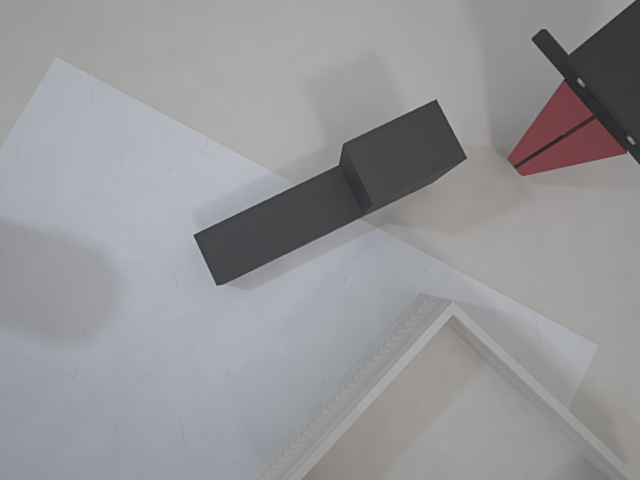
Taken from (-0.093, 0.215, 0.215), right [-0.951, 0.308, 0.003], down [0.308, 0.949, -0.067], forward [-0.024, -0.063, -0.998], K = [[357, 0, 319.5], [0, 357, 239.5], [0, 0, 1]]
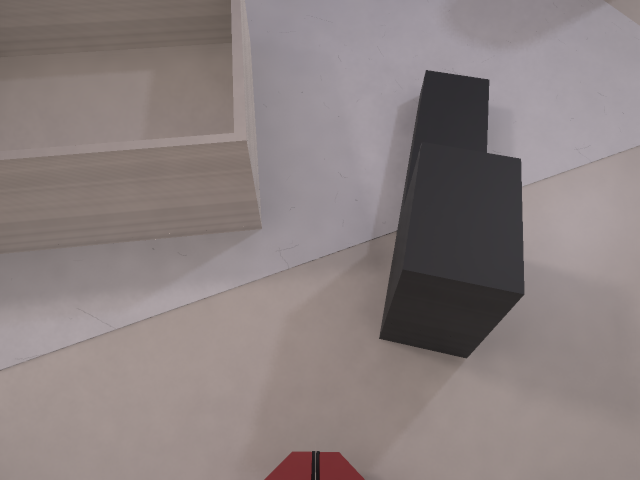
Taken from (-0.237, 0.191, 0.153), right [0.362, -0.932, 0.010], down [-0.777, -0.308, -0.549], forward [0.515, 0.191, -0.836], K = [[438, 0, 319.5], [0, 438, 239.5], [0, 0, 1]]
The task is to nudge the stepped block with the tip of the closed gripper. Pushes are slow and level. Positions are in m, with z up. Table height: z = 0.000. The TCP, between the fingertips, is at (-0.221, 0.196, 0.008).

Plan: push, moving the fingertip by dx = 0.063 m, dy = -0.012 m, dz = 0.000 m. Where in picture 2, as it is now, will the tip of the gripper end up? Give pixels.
(409, 296)

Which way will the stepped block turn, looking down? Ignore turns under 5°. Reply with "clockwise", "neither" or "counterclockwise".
neither
